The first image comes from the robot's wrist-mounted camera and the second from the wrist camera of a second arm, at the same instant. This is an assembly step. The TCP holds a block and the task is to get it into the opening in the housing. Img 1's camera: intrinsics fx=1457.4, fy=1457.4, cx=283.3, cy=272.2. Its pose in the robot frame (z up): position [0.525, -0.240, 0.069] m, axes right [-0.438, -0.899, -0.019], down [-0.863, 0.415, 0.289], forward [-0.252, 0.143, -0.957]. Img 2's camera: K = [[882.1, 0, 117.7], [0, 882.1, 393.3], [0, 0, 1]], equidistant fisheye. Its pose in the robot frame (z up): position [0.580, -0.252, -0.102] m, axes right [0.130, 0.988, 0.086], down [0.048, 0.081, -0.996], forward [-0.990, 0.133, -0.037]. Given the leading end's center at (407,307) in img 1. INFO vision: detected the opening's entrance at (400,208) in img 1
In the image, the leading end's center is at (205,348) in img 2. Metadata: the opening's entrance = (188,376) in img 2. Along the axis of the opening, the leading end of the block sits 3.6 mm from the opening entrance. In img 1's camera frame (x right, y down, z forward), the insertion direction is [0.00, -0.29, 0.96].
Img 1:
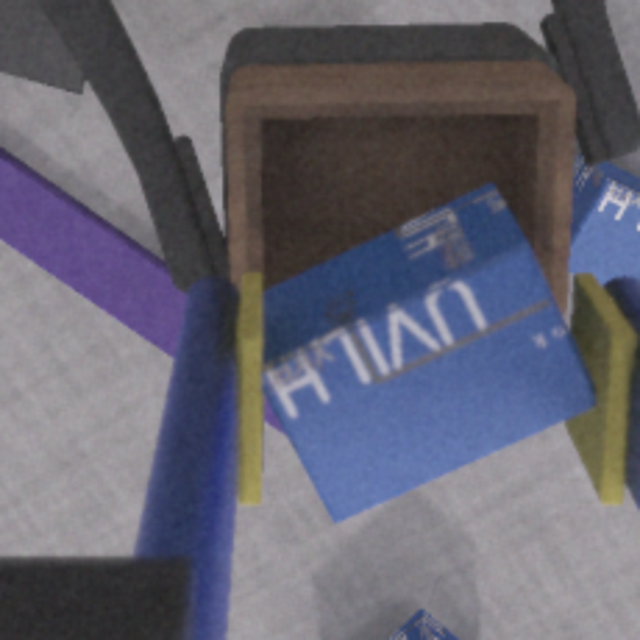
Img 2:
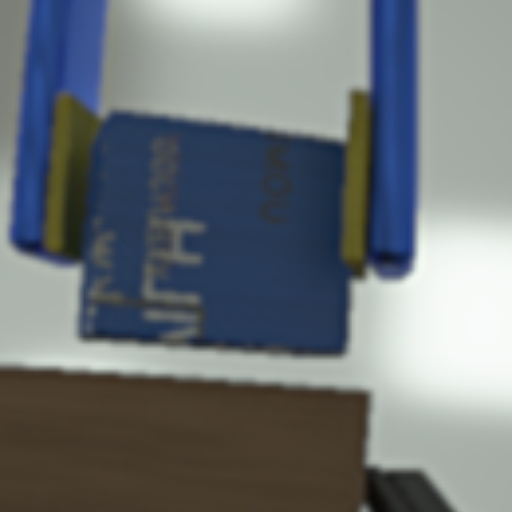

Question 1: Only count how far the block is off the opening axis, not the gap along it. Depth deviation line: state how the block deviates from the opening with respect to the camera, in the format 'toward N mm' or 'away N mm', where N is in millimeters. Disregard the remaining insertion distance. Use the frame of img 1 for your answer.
away 11.3 mm

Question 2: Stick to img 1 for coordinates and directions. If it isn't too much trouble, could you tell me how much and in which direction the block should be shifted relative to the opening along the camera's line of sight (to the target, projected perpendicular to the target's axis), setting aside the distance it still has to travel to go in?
11.3 mm toward the camera
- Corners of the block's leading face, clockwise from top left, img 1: (262,295), (489,187), (551,319), (329,421)
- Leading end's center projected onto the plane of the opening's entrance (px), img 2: (203,377)

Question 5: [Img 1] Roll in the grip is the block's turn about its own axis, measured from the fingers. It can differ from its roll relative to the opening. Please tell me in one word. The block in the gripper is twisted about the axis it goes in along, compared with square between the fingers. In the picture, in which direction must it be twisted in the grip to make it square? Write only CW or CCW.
CW

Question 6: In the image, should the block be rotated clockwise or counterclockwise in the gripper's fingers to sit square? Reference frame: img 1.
clockwise
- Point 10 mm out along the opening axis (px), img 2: (194,289)
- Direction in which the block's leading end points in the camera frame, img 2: [-0.07, 1.00, 0.03]

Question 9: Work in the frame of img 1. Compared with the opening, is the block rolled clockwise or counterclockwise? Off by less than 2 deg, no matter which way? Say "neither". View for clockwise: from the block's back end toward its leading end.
Counterclockwise

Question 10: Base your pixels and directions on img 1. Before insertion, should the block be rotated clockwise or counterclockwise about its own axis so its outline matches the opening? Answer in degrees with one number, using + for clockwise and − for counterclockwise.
25
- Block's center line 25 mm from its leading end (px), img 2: (217,156)
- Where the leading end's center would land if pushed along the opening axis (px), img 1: (405,298)
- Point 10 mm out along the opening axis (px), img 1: (406,229)
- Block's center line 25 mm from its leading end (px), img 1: (426,382)
